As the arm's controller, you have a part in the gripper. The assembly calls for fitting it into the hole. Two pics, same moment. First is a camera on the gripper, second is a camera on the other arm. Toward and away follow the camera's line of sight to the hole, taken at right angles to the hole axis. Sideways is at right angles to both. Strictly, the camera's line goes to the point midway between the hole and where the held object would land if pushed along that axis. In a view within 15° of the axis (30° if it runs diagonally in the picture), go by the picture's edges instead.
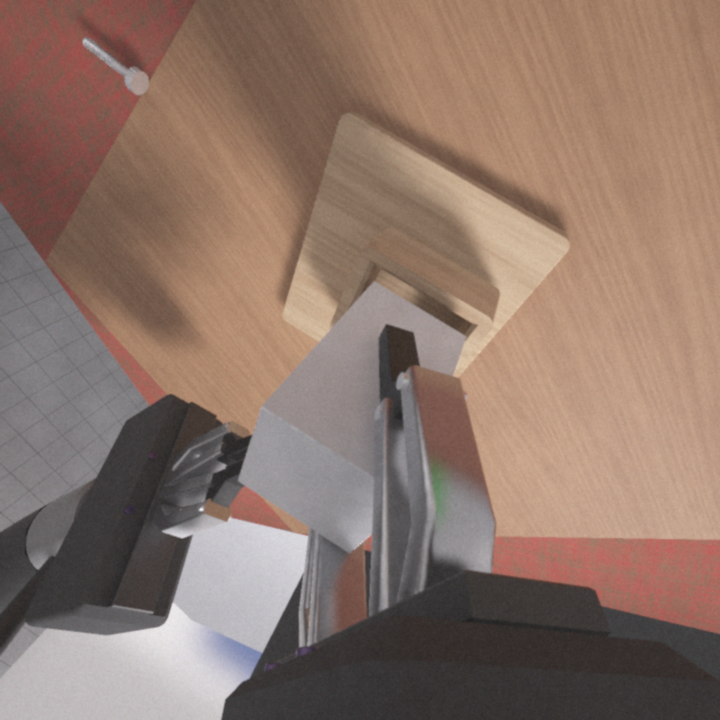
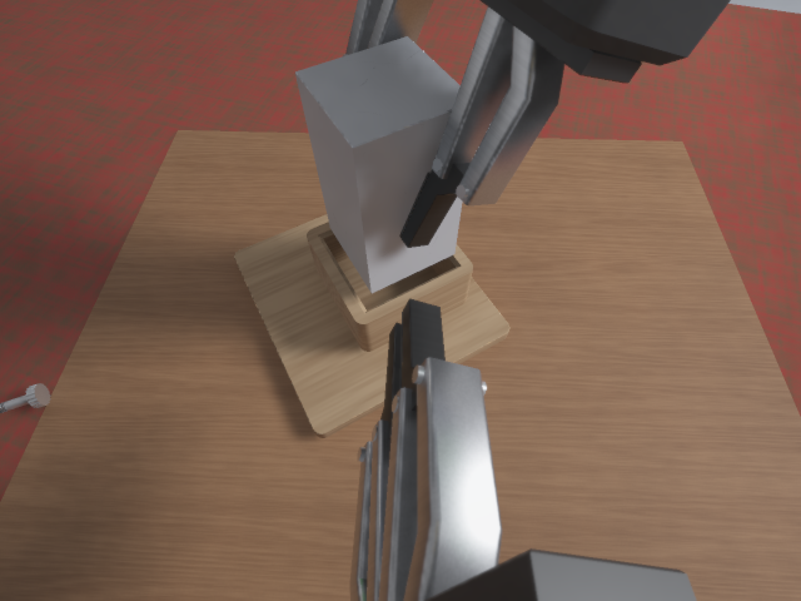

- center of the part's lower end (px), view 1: [397, 344]
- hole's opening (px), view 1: [397, 335]
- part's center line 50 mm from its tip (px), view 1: [356, 413]
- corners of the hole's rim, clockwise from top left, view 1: [372, 266], [472, 325], [418, 394], [336, 343]
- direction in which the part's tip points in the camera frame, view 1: [0.39, -0.55, 0.74]
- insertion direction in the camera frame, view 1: [0.39, -0.55, 0.74]
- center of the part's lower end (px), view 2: [391, 241]
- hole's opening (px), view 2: [387, 250]
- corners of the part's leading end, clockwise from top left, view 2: [330, 228], [408, 195], [454, 254], [371, 294]
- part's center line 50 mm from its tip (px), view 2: [387, 165]
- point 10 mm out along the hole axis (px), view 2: [387, 238]
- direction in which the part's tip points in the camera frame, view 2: [0.01, 0.53, 0.85]
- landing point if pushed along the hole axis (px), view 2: [391, 248]
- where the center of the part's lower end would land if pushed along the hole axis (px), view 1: [401, 338]

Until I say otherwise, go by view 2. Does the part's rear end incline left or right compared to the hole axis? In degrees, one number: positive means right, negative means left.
0

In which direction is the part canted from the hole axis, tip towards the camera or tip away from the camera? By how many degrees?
0°

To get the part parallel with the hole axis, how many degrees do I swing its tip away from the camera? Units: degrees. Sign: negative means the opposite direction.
0

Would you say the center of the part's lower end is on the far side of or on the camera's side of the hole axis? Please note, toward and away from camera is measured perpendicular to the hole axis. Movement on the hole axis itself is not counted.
far side

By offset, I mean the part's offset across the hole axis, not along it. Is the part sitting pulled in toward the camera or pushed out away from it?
Pushed out away from the camera, 1.0 mm.
